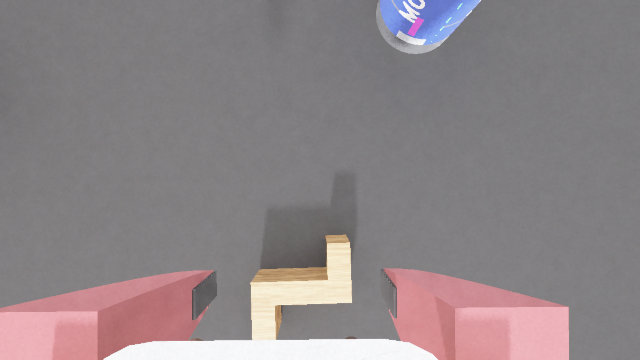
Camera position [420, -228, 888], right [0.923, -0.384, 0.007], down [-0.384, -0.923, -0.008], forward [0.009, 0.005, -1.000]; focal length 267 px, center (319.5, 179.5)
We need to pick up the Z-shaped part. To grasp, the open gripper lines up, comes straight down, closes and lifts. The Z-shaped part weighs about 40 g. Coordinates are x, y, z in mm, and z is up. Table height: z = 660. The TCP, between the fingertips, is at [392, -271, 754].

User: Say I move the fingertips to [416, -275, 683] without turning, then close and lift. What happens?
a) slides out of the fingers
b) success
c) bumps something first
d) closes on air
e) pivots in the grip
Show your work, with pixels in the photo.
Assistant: Open fingertips: [282, 240] and [390, 239]
Their height above the table: 23 mm
Way in: clear.
The fingers overlap it by 7 mm from their tips.
Width at the pads: 16 mm
Once gripped, the pads press on it head-on.
Weight: about 40 g
Center of mass: [302, 284], 44 mm horizontally from the middle of where it's gripped
The pads can hold that.
Answer: b
